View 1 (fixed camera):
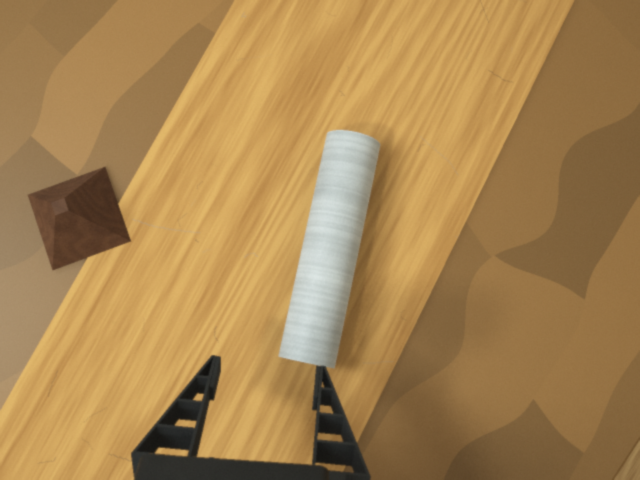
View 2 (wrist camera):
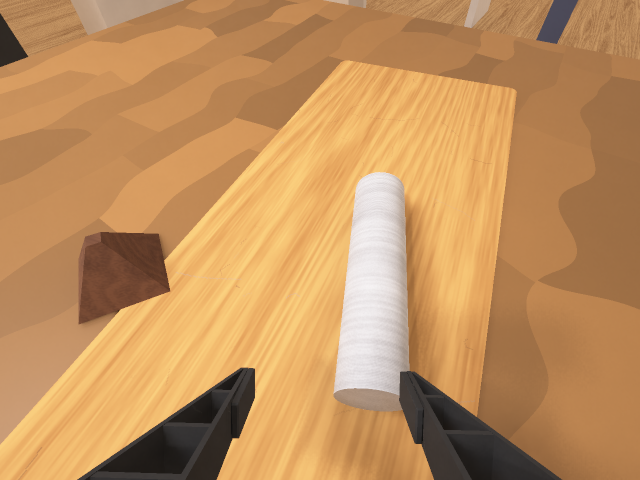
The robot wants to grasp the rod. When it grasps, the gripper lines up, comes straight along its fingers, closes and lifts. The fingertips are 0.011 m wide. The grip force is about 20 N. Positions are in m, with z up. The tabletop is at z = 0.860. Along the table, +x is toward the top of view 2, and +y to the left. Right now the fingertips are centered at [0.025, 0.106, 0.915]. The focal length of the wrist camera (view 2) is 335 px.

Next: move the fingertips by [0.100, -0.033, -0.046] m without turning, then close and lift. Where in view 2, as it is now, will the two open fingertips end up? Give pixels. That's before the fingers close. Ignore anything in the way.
[334, 245] and [414, 246]

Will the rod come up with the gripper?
Yes

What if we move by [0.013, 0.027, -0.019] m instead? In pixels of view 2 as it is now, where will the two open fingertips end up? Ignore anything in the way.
[203, 364] and [323, 367]

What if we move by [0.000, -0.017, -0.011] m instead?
[304, 390] and [440, 394]

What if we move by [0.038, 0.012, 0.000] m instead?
[237, 291] and [357, 293]

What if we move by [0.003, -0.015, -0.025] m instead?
[300, 392] and [422, 395]

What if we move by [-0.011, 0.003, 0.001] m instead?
[242, 416] and [396, 420]

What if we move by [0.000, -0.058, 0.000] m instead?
[414, 381] and [560, 385]

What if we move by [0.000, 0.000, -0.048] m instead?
[270, 413] and [380, 416]

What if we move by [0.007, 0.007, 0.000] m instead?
[240, 362] and [378, 365]
